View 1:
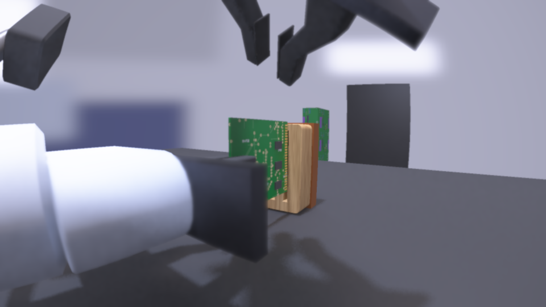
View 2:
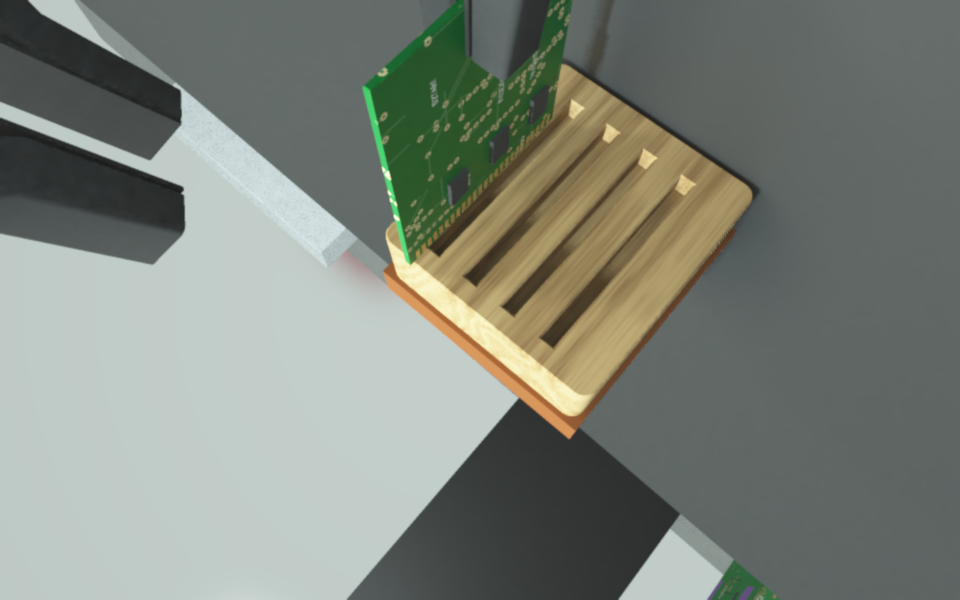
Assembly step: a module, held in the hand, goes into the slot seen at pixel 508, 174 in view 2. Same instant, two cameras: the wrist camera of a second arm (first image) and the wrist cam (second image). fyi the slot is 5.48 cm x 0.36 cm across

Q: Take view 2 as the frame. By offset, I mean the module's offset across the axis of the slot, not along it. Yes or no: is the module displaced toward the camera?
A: Yes
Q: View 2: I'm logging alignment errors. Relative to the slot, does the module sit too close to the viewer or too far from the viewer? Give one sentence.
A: It sits too close to the viewer.
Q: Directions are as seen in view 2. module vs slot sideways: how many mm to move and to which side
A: 6.4 mm, right
